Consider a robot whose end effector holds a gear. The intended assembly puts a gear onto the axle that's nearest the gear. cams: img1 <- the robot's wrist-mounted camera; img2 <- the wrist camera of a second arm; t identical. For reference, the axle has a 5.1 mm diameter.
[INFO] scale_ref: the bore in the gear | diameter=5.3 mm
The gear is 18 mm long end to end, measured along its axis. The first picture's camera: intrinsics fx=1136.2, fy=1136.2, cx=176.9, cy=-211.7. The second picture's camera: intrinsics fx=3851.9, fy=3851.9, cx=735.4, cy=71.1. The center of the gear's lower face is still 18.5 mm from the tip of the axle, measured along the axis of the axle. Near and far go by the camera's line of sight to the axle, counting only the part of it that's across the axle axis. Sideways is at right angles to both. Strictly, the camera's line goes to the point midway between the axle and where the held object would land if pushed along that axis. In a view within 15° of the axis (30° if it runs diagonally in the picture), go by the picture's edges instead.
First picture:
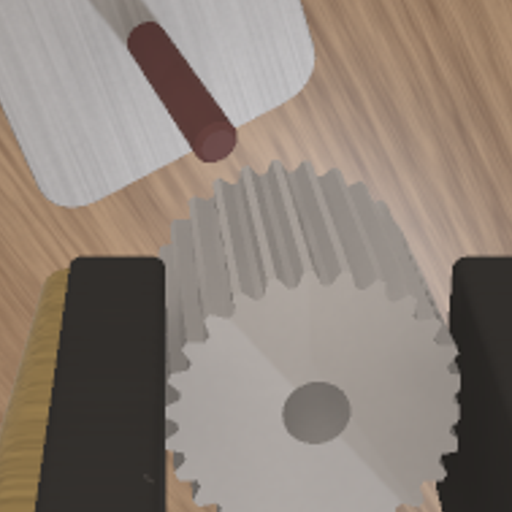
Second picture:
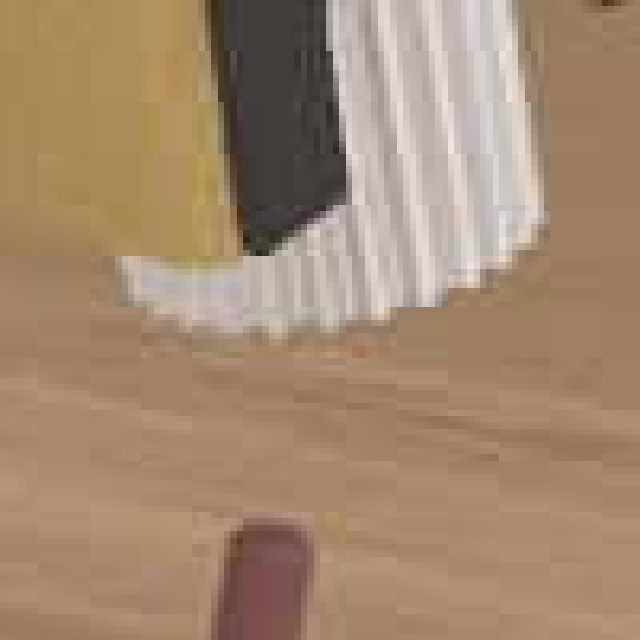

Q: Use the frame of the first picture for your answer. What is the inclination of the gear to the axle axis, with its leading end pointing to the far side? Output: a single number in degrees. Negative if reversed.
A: +17
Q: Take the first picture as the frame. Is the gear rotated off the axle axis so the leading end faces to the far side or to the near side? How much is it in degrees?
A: 17 degrees to the far side
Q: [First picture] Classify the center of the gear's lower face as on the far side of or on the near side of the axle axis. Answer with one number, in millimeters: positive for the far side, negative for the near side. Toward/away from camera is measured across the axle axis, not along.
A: +0.8
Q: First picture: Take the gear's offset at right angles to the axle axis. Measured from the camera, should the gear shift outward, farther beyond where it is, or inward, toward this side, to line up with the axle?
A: Inward
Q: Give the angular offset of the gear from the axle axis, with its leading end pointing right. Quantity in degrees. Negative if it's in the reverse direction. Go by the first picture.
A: +11
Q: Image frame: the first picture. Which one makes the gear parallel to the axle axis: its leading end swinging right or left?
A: Left
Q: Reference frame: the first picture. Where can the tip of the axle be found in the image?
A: [218, 145]
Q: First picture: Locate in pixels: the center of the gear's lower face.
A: [282, 280]
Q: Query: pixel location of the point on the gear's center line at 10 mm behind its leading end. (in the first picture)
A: [300, 350]
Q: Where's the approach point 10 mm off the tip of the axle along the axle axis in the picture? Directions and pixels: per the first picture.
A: [258, 204]
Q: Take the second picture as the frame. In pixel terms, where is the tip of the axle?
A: [274, 534]
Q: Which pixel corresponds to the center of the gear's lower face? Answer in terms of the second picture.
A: [334, 241]
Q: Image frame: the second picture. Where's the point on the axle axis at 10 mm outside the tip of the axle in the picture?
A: [302, 371]
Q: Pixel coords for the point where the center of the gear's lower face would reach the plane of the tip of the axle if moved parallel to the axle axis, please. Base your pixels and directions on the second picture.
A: [281, 547]
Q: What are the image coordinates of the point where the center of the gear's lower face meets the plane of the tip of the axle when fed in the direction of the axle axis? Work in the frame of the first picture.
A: [205, 162]
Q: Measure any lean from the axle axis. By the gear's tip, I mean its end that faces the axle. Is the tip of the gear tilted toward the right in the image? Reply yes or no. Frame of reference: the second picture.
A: yes
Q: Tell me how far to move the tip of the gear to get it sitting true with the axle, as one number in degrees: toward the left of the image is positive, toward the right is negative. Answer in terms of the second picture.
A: 18°
